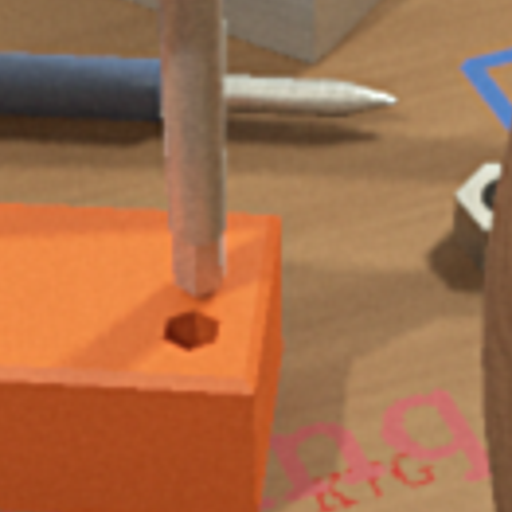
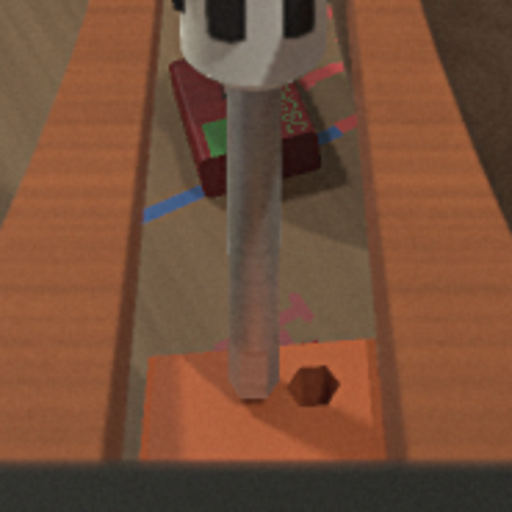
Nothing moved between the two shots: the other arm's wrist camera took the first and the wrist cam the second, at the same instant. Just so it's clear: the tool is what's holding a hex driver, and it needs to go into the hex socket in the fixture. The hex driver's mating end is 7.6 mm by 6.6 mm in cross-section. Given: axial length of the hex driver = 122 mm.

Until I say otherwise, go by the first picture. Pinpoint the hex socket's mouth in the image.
[191, 330]
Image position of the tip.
[199, 277]
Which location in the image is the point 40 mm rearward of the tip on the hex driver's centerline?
[191, 41]
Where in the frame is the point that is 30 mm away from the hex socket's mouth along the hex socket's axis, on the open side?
[180, 143]
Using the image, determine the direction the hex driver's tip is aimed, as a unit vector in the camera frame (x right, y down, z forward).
[0.03, 0.53, 0.85]
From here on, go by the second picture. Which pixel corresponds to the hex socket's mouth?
[313, 386]
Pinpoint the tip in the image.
[253, 383]
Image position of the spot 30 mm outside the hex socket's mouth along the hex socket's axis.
[291, 234]
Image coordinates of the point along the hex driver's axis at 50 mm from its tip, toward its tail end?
[253, 110]
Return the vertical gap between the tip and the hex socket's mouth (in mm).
1.6 mm
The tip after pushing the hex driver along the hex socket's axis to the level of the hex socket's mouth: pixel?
[255, 390]
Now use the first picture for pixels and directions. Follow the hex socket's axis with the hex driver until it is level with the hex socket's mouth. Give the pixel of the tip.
[199, 286]
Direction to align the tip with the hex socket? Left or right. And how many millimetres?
left, 1.4 mm
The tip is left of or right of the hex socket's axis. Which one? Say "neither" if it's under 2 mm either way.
neither
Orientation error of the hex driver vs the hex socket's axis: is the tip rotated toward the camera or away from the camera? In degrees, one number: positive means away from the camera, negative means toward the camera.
6.9
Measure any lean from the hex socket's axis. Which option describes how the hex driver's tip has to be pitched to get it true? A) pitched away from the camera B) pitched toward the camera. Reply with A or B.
B
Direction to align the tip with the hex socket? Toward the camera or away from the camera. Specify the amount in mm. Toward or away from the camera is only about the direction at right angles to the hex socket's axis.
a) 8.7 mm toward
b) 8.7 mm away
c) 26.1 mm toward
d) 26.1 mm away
a
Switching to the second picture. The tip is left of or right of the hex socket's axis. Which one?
left
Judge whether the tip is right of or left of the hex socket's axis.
left
